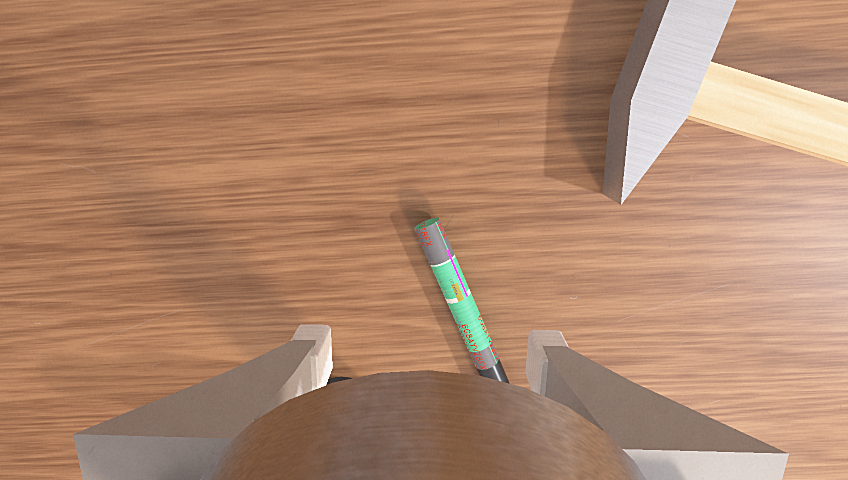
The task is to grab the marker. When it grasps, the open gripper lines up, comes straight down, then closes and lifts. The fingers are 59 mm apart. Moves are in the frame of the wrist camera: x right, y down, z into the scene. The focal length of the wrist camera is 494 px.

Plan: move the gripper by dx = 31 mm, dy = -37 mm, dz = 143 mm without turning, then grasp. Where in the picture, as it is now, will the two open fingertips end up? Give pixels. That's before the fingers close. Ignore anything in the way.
(429, 232) and (529, 235)

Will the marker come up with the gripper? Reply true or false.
false
